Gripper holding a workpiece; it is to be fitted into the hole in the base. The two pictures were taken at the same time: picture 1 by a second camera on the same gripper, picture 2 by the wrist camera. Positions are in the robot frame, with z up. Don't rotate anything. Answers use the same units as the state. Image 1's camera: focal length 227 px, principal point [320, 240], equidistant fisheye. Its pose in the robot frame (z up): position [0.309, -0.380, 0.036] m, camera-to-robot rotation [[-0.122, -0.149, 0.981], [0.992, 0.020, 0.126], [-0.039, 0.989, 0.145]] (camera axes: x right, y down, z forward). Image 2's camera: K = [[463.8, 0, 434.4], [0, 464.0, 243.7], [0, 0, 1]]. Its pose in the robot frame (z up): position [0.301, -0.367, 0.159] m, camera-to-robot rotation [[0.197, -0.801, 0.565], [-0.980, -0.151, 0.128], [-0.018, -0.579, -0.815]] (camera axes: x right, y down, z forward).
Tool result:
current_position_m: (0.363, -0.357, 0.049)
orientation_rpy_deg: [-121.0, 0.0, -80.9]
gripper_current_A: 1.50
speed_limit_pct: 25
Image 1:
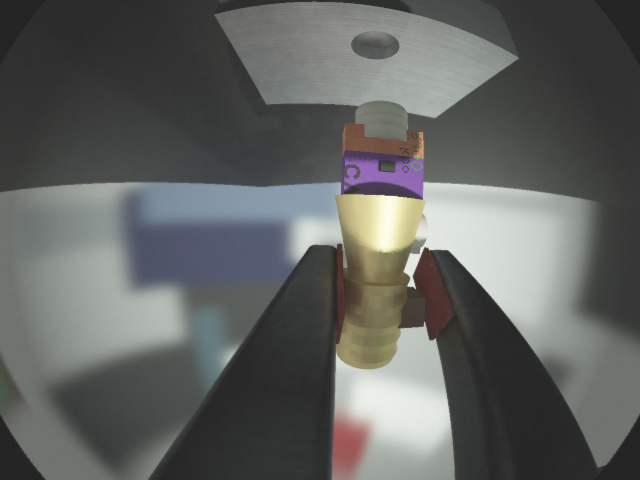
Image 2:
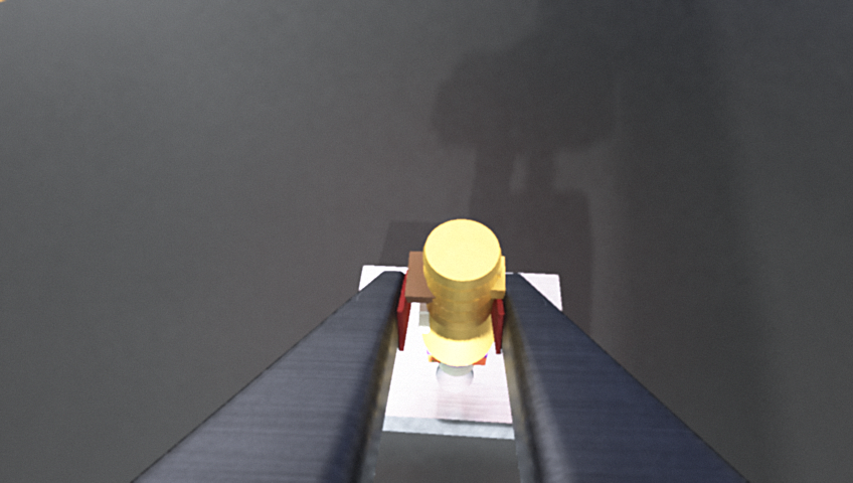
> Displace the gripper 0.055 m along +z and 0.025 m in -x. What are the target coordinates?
(0.338, -0.357, 0.104)
